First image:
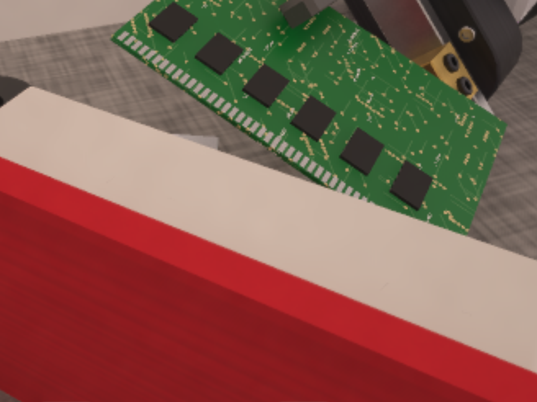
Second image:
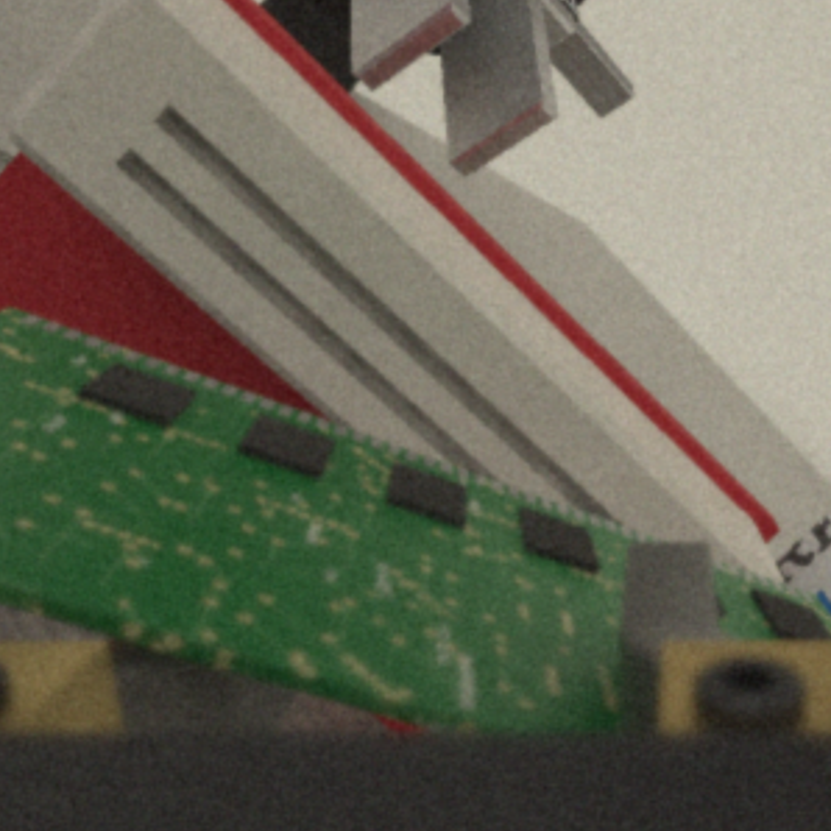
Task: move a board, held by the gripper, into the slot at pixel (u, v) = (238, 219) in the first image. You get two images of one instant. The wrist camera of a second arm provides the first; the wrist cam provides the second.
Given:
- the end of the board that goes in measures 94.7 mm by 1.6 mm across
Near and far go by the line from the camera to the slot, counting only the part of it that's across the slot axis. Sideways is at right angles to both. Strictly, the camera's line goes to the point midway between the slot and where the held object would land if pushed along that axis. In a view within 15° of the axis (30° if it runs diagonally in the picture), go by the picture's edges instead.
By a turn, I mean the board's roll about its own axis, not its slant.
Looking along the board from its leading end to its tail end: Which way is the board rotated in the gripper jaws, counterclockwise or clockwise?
counterclockwise

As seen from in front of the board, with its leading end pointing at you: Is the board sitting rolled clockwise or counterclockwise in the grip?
counterclockwise
